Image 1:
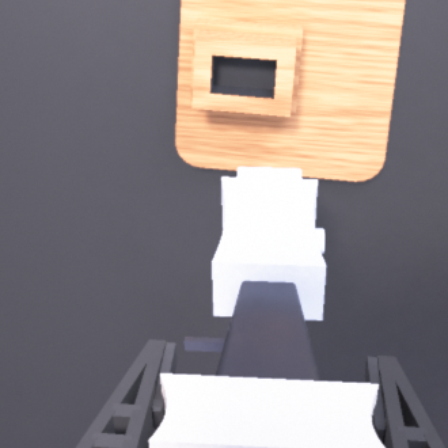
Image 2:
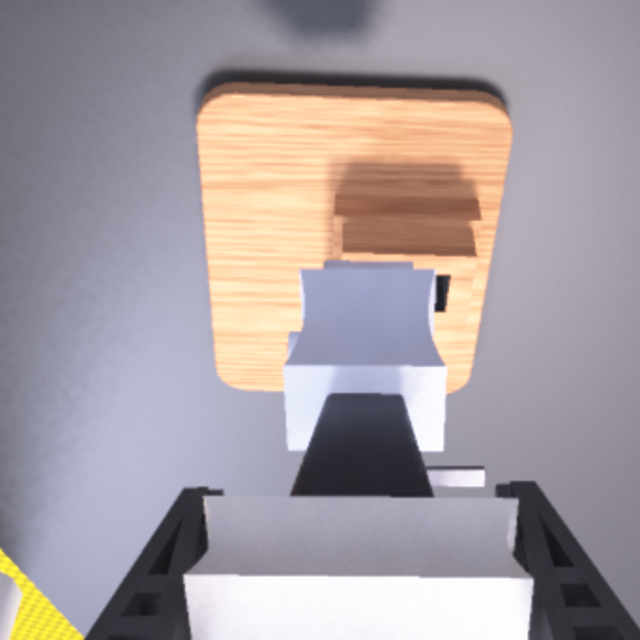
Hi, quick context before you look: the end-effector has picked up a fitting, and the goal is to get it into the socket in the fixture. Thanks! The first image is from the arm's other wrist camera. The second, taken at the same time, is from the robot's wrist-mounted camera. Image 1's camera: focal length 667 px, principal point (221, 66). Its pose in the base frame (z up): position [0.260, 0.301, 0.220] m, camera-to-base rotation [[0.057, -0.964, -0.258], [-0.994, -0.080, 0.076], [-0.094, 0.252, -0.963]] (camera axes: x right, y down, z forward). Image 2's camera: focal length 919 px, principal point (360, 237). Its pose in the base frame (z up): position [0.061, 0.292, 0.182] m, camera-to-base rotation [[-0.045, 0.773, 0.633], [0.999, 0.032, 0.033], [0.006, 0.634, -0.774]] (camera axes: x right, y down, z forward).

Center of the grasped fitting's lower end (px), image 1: (269, 181)
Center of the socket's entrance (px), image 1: (243, 77)
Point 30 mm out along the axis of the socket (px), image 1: (235, 108)
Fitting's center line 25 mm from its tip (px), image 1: (268, 243)
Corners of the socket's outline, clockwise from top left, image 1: (212, 55), (277, 60), (274, 98), (209, 93)
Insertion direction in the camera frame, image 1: [0.09, -0.25, 0.96]
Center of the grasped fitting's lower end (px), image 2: (368, 281)
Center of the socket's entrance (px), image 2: (406, 292)
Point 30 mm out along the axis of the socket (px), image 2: (412, 391)
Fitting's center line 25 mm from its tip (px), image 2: (366, 353)
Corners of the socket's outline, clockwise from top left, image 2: (364, 271), (451, 274), (445, 312), (362, 310)
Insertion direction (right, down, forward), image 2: [-0.01, -0.63, 0.77]
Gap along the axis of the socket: 22 mm
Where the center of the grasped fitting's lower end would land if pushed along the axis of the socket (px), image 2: (367, 211)
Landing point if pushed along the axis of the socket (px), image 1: (270, 151)
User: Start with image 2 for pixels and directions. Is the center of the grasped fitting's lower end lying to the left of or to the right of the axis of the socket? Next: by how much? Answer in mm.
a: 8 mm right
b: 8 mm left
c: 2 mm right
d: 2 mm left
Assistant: b
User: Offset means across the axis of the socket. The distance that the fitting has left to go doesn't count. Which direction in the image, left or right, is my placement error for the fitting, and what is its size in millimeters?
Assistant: Left, 8 mm
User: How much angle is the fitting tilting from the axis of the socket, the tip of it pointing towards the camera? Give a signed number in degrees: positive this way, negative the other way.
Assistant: -12.5
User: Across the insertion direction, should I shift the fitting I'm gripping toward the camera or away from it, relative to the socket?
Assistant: I should shift it away from the camera.
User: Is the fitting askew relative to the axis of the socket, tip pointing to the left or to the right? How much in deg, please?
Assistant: 0.9° right
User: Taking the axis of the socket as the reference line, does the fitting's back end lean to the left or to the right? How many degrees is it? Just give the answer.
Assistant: 0.9° left
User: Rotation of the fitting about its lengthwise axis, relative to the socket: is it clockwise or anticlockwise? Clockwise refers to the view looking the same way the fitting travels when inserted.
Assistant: Anticlockwise
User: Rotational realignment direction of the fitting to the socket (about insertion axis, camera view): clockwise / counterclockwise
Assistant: clockwise
